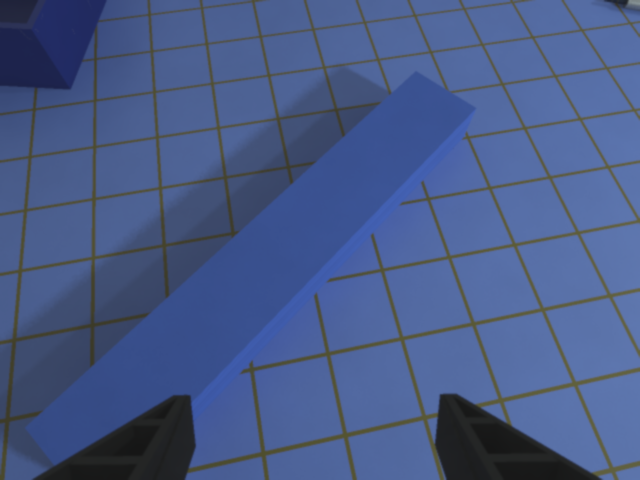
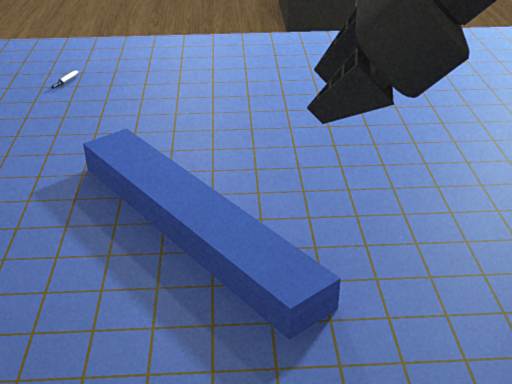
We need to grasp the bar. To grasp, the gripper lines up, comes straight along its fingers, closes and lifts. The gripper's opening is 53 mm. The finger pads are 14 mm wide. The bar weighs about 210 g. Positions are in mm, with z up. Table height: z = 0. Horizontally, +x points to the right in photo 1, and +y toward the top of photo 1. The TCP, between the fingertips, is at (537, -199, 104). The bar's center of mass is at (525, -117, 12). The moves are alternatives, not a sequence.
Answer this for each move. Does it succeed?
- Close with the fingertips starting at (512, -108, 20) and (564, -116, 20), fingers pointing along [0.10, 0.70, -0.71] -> No.
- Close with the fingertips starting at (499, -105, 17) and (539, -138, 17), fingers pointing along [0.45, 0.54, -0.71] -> Yes.
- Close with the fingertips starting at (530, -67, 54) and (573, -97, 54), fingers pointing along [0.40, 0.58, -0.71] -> No.
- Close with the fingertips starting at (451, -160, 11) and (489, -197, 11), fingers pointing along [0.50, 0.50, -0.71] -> Yes.
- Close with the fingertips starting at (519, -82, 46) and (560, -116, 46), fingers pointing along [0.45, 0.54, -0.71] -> No.
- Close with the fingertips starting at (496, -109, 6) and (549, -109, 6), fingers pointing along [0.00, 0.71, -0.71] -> No.
